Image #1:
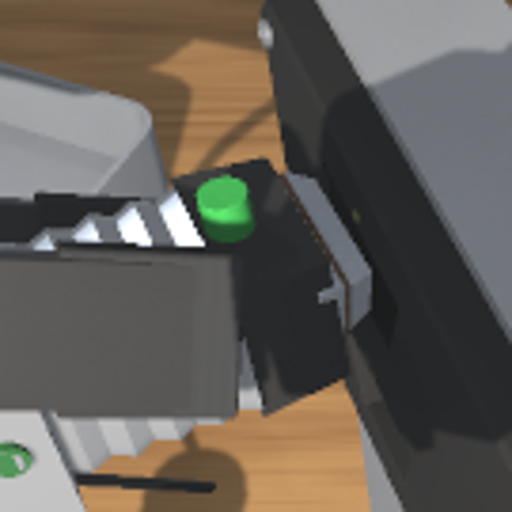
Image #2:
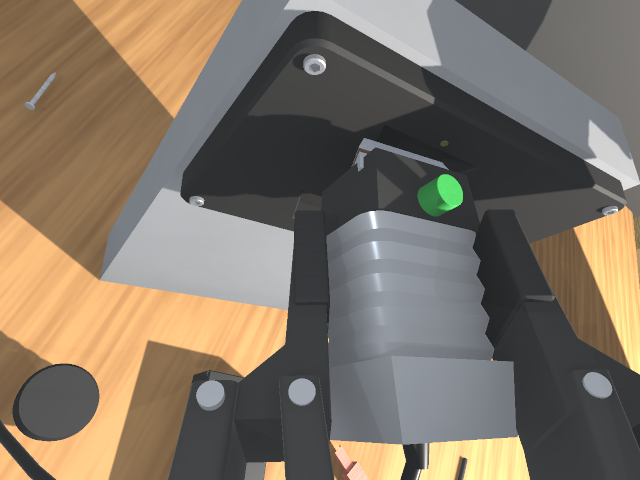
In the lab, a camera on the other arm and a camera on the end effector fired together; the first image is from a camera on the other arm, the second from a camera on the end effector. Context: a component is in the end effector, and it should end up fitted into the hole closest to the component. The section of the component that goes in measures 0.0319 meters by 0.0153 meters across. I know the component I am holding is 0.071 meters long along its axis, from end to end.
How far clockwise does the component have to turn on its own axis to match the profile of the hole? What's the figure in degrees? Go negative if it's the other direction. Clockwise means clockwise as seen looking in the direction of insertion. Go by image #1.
5
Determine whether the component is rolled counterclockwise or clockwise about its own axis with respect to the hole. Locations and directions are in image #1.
counterclockwise
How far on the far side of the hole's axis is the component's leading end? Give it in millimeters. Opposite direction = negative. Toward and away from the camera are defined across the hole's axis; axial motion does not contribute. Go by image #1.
5.7
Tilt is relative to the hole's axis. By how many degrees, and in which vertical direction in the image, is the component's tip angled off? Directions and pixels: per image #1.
2° up
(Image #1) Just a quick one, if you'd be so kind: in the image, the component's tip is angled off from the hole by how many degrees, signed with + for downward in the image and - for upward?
-2°
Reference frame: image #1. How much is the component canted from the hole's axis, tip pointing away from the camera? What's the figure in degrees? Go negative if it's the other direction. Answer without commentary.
1
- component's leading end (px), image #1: (347, 252)
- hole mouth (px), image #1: (362, 270)
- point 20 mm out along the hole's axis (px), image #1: (247, 305)
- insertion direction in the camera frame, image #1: [0.92, -0.32, 0.22]
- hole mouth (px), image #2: (411, 164)
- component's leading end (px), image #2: (390, 161)
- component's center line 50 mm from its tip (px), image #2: (406, 343)
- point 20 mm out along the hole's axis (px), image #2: (417, 228)
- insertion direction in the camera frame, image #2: [0.00, -0.92, 0.39]
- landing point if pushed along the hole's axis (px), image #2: (390, 160)
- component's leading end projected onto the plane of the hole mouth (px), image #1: (350, 252)
